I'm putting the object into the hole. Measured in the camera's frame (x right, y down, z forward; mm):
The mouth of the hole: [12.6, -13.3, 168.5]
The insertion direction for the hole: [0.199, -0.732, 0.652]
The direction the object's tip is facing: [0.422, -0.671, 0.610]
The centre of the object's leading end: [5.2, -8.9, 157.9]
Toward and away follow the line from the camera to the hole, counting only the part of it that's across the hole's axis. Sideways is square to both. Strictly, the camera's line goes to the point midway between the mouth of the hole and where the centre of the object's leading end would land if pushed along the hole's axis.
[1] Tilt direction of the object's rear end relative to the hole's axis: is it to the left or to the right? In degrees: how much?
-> 13 degrees left
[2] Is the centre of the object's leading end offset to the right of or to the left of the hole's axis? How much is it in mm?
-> 5.8 mm left
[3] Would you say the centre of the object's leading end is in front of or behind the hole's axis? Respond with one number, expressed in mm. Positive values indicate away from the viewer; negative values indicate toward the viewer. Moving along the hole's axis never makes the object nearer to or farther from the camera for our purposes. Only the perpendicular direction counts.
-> -4.3
